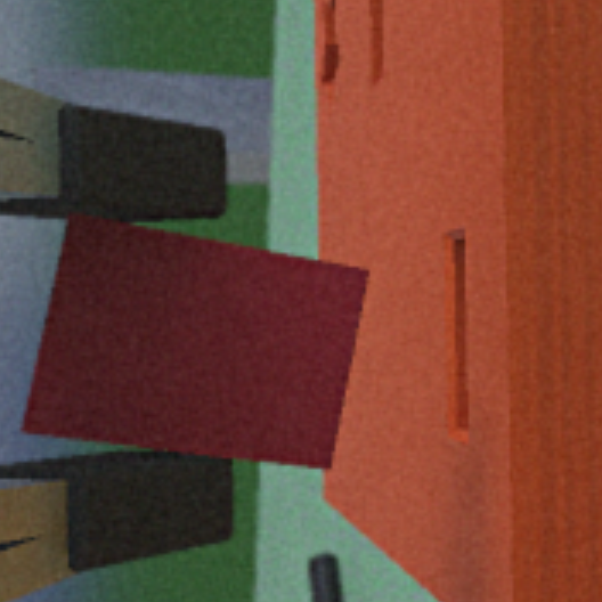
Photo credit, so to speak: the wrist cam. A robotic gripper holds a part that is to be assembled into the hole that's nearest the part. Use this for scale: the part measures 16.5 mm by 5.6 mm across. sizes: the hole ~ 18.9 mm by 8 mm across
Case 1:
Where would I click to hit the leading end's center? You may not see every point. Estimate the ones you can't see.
(345, 368)

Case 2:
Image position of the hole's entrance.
(455, 335)

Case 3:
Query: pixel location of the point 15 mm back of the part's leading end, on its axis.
(141, 336)

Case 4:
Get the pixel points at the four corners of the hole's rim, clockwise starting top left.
(445, 240), (462, 235), (466, 435), (448, 429)

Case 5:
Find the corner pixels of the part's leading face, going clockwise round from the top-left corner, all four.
(359, 272), (370, 269), (330, 470), (321, 464)

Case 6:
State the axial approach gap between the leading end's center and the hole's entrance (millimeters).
12.1

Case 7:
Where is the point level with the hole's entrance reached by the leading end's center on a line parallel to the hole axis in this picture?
(493, 363)

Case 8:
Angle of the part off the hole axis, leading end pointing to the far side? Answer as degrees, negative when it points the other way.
1

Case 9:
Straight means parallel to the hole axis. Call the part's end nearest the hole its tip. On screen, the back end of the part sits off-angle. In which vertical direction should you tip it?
Down

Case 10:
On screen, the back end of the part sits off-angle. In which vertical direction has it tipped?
Up

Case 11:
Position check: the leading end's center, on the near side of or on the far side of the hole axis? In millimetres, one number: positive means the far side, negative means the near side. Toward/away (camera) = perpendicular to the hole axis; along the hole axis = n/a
-15.2

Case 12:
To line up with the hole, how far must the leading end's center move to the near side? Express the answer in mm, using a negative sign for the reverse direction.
-15.2

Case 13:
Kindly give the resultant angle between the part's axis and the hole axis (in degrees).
12
